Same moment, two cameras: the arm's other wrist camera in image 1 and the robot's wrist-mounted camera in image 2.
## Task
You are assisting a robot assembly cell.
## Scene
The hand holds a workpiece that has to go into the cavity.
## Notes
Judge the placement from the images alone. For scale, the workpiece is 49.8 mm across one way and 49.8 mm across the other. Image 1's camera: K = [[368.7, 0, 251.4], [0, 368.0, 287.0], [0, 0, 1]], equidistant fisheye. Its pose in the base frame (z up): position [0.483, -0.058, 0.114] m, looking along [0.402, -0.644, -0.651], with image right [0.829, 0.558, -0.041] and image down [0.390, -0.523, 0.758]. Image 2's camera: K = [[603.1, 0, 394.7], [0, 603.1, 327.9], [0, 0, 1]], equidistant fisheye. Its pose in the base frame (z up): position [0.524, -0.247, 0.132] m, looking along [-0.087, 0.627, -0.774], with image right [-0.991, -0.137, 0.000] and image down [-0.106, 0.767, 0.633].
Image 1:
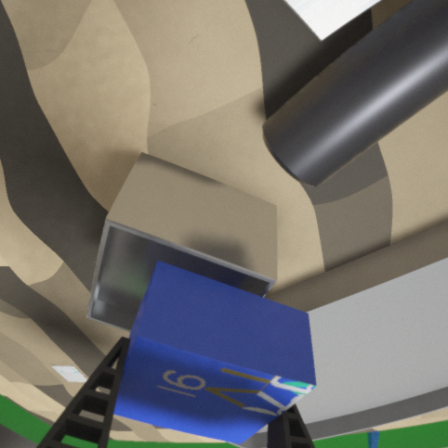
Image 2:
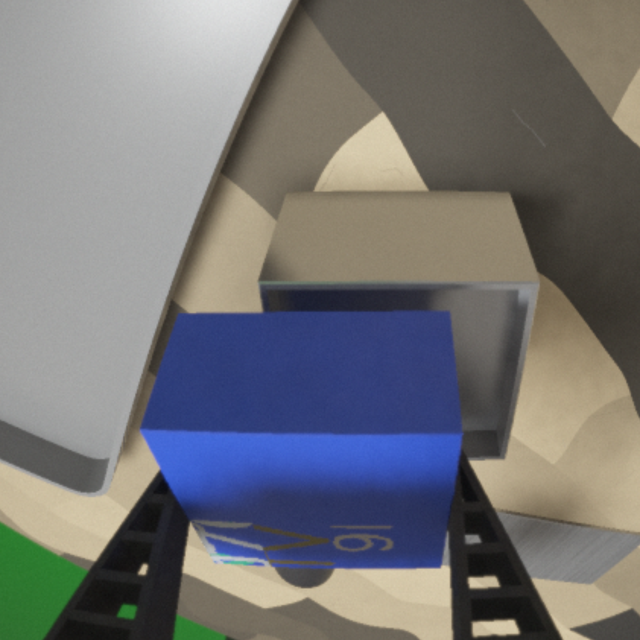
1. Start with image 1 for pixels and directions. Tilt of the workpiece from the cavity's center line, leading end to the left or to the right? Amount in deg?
1° left
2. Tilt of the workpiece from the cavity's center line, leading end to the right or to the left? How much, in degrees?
1° left
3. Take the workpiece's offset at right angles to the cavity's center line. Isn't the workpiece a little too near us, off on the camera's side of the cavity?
No
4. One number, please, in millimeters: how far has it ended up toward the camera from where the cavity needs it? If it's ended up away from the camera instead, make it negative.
-5 mm
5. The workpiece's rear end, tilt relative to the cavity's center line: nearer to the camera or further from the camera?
nearer
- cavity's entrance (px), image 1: (168, 302)
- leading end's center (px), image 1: (207, 333)
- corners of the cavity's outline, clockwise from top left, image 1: (109, 225), (270, 282), (210, 354), (90, 317)
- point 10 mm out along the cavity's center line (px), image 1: (162, 326)
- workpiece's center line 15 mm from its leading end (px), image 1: (203, 370)
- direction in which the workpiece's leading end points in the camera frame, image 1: [0.01, -0.71, 0.71]
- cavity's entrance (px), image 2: (398, 385)
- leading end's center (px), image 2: (322, 399)
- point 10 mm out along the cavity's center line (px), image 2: (398, 419)
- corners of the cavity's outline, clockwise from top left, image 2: (266, 289), (530, 289), (500, 456), (295, 456)
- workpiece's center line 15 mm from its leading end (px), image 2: (317, 459)
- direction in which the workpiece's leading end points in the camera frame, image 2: [-0.01, -0.69, 0.72]
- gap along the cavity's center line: 6 mm
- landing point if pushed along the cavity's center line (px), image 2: (324, 378)
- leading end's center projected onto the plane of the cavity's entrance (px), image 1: (209, 318)
